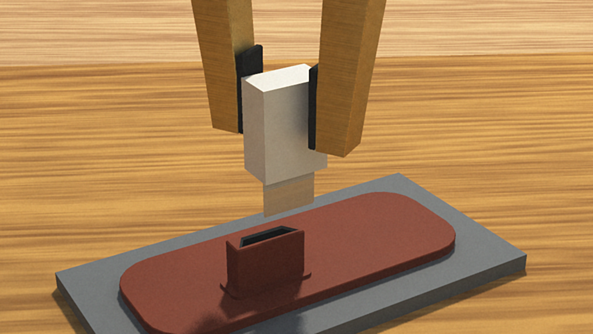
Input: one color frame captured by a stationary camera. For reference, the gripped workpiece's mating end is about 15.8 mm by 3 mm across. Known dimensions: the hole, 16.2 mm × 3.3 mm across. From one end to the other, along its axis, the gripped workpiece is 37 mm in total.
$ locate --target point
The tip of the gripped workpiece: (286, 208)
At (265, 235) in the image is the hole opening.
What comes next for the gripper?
Shift the gripped workpiece 6 mm left and 3 mm closer to the camera. Then push it straight in.
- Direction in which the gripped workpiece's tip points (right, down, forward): [0.01, 0.89, 0.45]
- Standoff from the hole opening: 7 mm
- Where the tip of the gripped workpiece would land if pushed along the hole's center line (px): (286, 229)
